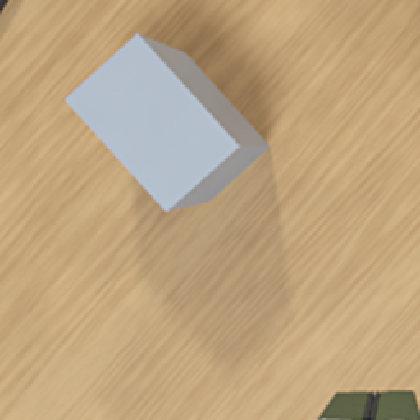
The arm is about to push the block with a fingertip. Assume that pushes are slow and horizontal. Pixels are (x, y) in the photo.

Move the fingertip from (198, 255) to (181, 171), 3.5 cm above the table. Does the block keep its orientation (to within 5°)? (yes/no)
yes
